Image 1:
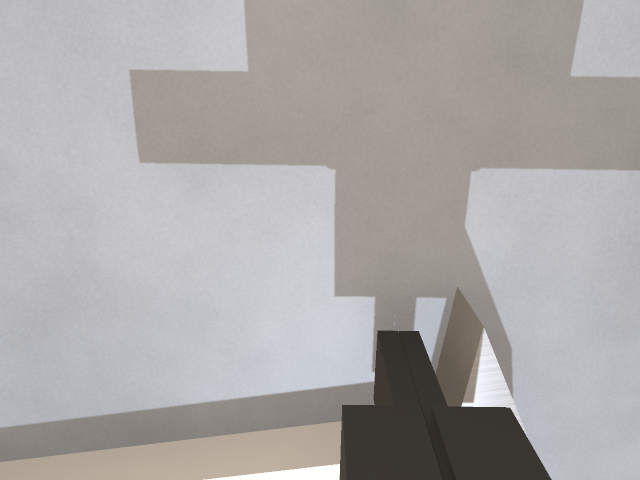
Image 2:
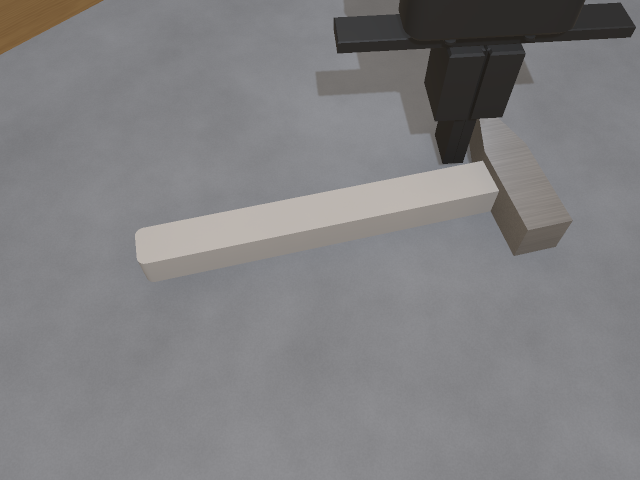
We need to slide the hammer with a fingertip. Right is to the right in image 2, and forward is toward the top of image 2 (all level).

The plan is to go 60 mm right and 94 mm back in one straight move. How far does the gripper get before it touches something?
About 10 mm
